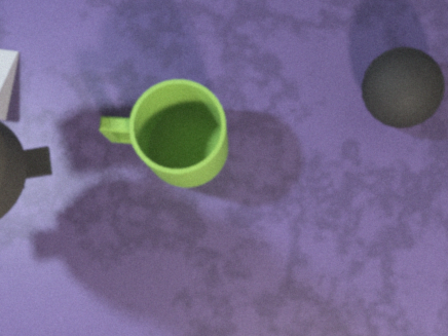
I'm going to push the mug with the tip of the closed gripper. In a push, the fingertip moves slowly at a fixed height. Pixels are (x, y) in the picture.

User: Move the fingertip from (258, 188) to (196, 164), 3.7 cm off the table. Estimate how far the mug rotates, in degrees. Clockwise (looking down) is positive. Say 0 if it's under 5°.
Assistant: 26
